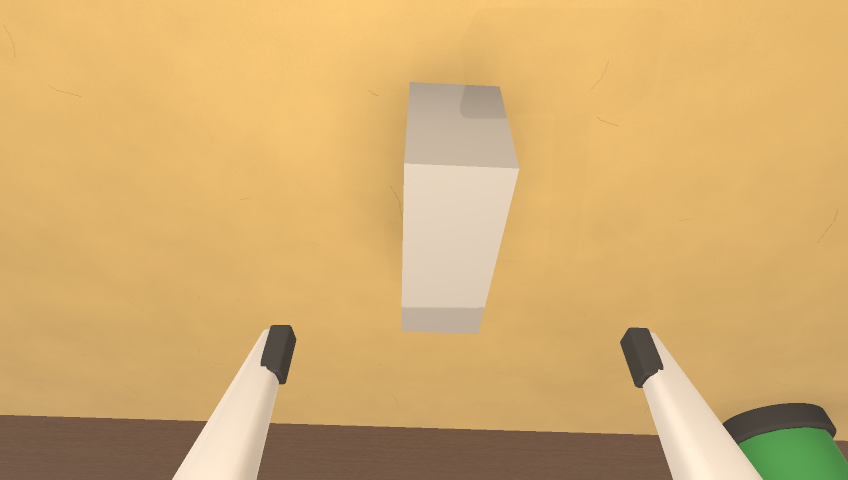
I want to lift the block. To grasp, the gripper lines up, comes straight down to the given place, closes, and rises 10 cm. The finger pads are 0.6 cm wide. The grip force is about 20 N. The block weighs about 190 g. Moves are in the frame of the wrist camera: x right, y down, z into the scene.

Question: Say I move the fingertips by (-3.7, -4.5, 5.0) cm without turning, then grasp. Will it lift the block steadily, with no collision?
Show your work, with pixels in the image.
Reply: Open fingertips: (242, 199) and (480, 200)
Their height above the table: 3.5 cm
Way in: a finger hits the block at (499, 245).
Answer: No
